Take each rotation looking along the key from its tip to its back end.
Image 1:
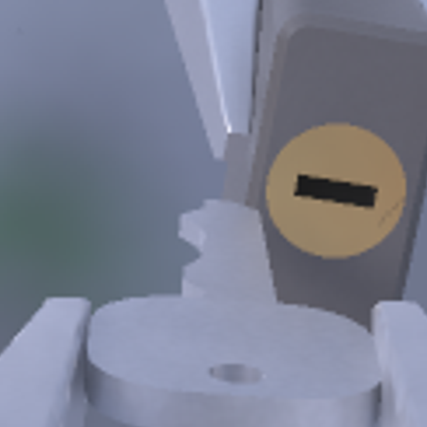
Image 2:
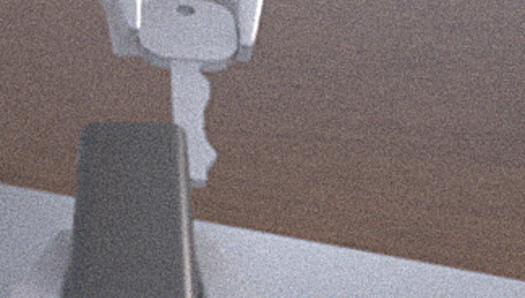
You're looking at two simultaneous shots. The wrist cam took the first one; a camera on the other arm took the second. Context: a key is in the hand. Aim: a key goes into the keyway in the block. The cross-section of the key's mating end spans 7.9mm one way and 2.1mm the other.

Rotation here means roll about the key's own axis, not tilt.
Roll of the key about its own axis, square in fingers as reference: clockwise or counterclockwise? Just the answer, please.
counterclockwise
